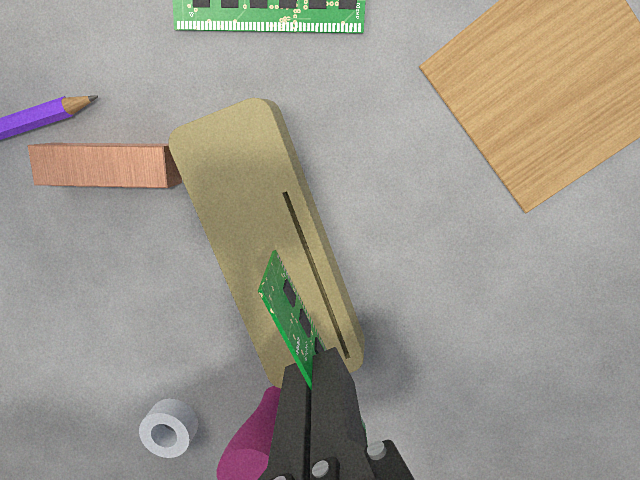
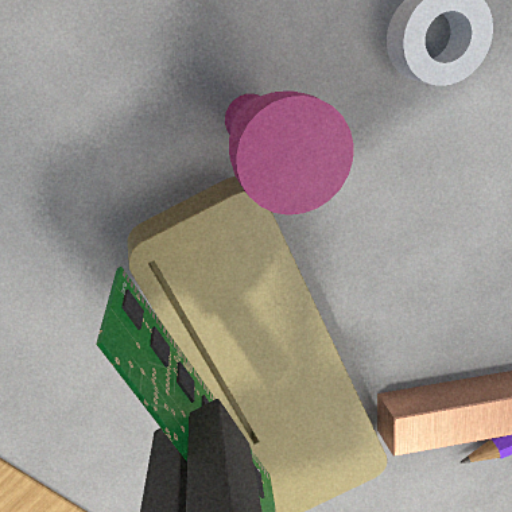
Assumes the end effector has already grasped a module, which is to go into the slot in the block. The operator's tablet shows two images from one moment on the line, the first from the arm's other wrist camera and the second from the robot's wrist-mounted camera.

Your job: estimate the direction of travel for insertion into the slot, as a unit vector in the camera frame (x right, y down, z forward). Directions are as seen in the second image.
[-0.13, -0.37, 0.92]
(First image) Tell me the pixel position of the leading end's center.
(321, 342)
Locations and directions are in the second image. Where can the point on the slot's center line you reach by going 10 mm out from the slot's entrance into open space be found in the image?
(211, 373)
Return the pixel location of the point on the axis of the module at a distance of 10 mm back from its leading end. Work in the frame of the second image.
(199, 398)
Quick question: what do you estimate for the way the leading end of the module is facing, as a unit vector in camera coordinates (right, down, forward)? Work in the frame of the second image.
[-0.02, -0.38, 0.92]
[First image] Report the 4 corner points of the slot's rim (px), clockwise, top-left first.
(283, 196), (288, 194), (349, 355), (345, 356)
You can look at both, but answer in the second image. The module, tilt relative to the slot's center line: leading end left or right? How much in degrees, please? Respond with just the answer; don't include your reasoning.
7° right
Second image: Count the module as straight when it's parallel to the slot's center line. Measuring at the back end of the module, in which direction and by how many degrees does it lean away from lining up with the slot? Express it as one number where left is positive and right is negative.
+7°
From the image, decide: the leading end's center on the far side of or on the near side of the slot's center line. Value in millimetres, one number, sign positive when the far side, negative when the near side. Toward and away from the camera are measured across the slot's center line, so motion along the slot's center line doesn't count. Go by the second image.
-16.3
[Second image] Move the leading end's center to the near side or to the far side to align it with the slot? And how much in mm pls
16.3 mm to the far side
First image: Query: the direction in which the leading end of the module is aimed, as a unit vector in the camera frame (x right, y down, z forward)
[0.01, -0.27, 0.96]
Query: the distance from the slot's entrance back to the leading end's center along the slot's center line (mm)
35.7
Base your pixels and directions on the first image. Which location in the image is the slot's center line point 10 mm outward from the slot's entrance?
(315, 286)
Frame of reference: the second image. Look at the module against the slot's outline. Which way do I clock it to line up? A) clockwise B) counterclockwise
A
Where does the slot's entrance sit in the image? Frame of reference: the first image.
(317, 279)
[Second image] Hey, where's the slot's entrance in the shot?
(207, 359)
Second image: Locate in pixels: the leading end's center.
(199, 379)
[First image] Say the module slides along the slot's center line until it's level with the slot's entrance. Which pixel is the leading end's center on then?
(329, 308)
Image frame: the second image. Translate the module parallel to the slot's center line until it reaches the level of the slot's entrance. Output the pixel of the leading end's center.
(187, 326)
